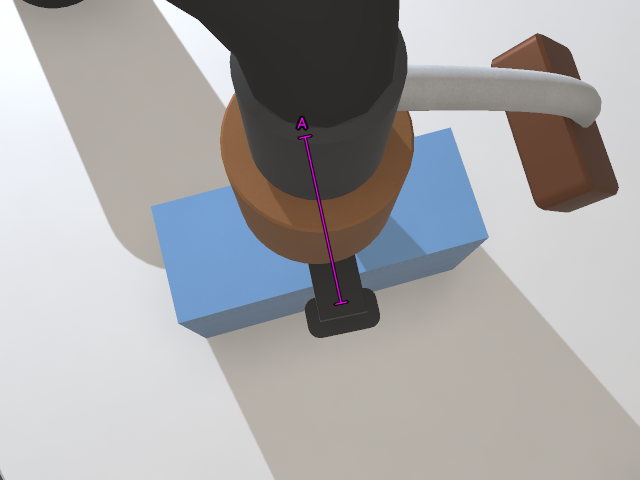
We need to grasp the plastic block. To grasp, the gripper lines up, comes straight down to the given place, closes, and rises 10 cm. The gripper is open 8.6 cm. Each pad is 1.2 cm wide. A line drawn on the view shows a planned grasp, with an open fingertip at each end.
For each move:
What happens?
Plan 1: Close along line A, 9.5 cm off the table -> The fingers miss it, and close on air.
